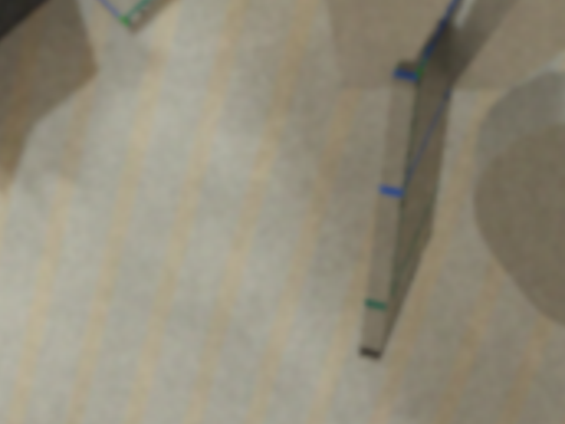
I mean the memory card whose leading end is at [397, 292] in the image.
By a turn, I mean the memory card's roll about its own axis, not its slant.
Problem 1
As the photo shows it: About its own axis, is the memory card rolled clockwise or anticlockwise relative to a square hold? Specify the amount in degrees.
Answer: clockwise, 19°
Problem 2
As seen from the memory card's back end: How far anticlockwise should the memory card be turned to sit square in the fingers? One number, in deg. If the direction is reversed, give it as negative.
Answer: 19
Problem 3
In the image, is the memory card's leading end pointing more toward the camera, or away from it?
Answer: away
